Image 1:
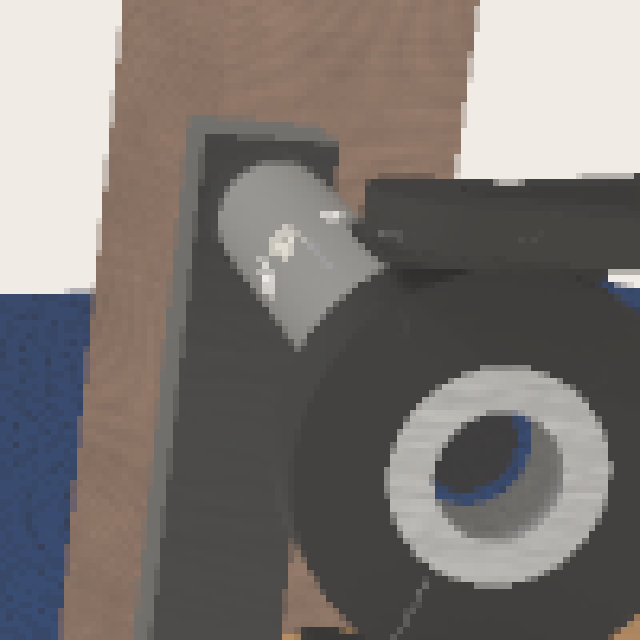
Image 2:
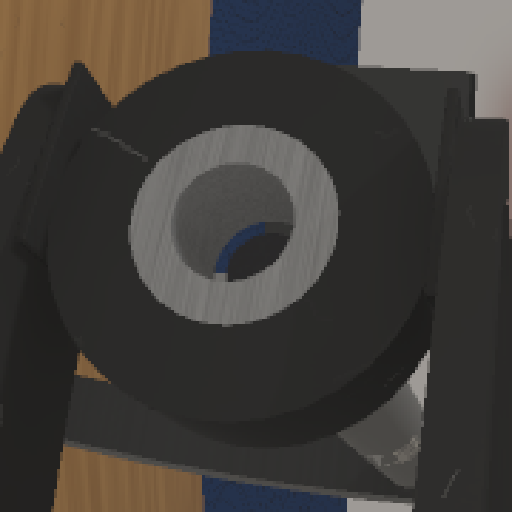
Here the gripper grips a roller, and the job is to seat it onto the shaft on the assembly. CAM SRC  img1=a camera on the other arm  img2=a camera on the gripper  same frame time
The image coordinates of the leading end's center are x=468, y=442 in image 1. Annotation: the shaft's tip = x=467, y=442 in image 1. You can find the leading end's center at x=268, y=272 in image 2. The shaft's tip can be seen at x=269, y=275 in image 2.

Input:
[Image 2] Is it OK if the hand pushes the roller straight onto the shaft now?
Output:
Yes. It's lined up and straight, so slide it straight on.
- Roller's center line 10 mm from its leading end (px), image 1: x=492, y=469
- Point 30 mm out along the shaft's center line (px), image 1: x=541, y=528
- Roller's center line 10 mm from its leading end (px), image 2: x=240, y=233
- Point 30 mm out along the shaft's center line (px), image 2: x=166, y=126
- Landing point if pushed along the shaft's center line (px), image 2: x=270, y=275
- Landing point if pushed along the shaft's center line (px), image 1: x=467, y=440
